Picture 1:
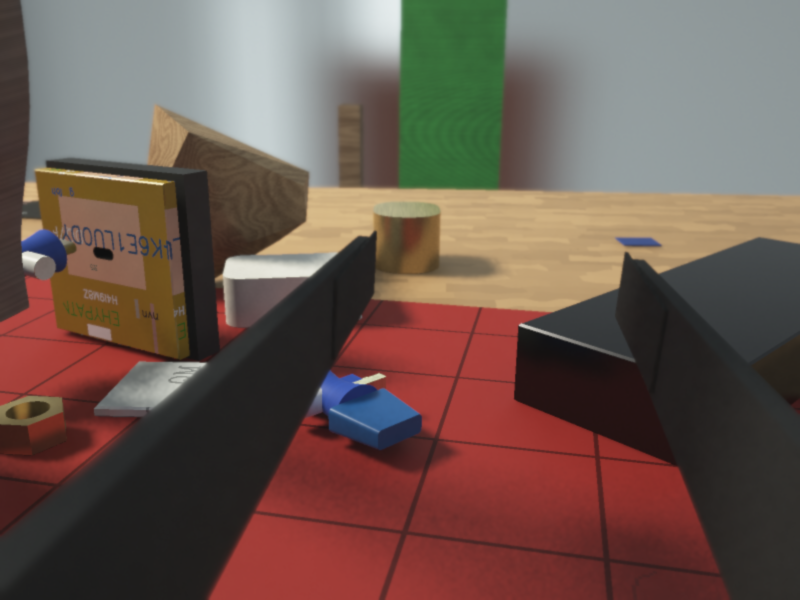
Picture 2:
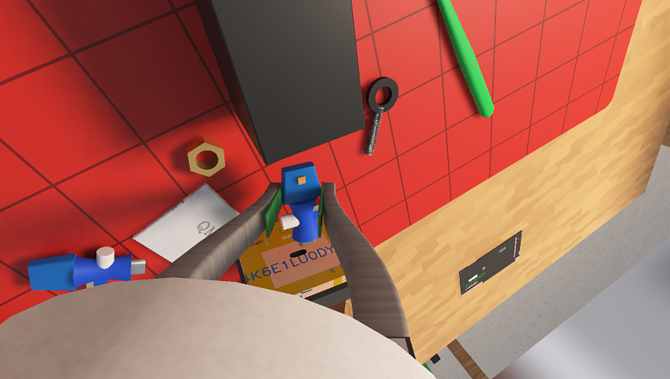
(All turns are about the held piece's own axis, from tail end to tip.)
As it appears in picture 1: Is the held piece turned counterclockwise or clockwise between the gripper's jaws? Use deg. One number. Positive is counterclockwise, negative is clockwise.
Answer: +22

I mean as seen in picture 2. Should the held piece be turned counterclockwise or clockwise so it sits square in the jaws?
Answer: clockwise

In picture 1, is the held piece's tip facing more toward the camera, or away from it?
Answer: away
